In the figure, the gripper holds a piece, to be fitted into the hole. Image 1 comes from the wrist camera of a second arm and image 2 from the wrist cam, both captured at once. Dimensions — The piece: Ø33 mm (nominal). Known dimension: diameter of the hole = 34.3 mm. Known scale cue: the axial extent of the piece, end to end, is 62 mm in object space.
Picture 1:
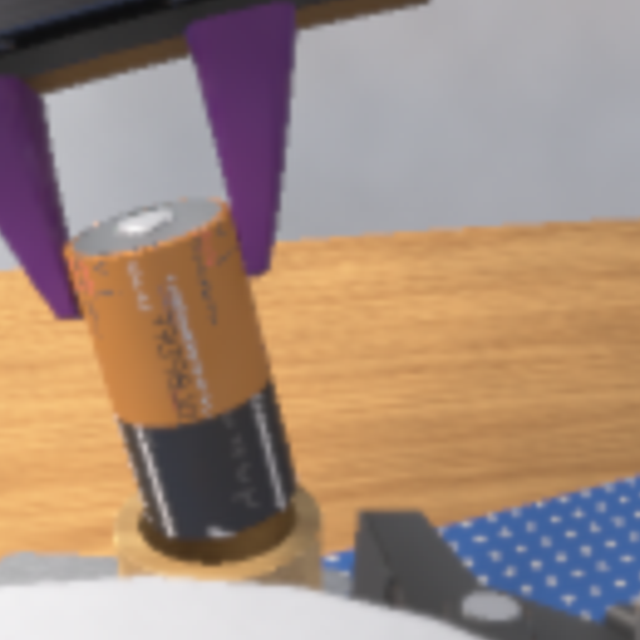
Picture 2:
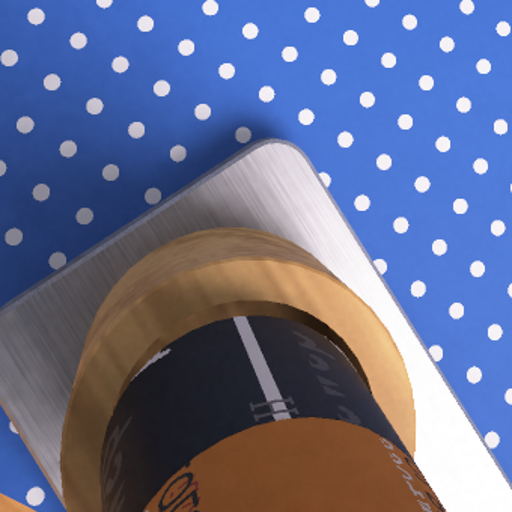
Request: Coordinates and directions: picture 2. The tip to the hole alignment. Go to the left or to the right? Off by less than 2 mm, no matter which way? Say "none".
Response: none

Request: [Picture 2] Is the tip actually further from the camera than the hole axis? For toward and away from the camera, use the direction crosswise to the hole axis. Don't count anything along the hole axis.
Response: No

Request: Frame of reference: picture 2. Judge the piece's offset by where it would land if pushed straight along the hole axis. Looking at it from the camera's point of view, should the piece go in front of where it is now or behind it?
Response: behind

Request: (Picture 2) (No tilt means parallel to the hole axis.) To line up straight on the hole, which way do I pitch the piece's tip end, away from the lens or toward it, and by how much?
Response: Away from the lens, 11°

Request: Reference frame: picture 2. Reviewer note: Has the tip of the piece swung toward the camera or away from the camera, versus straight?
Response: The tip has swung 11° toward the camera.

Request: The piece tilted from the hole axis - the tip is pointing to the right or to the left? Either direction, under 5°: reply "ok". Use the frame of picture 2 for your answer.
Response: ok
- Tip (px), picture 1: x=221, y=497
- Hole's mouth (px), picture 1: x=217, y=518
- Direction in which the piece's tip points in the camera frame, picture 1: [0.26, 0.85, 0.45]
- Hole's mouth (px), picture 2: x=245, y=440
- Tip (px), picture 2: x=240, y=448
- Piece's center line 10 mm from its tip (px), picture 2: x=255, y=494
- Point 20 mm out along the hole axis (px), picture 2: x=263, y=502
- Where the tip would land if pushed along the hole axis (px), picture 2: x=237, y=435
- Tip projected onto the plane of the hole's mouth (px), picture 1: x=223, y=517

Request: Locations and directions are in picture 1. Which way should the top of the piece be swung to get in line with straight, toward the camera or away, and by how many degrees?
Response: Toward the camera, 4°

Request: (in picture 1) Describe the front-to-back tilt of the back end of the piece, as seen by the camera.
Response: Leaning away from the camera

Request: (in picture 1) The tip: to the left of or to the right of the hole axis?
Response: Right

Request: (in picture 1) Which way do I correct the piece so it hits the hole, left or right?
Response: left
